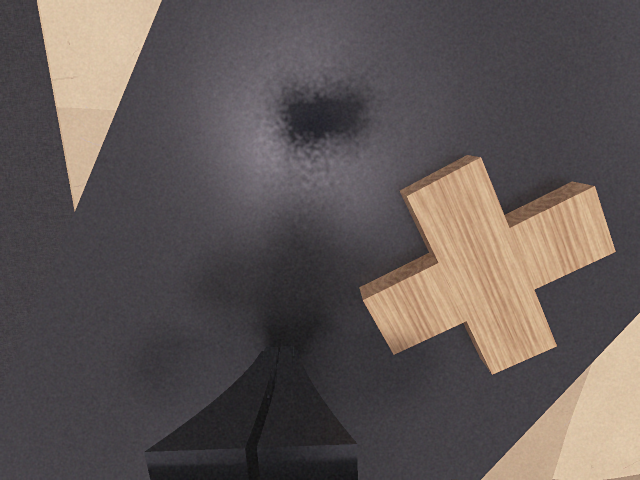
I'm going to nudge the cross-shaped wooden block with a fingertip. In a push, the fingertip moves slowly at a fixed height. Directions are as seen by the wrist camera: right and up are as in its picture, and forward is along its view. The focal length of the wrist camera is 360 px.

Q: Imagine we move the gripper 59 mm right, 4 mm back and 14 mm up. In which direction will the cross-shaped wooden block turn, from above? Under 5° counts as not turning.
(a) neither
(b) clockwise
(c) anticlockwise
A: c

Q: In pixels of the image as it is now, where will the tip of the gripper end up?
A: (417, 336)

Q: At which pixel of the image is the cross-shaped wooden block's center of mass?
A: (480, 270)
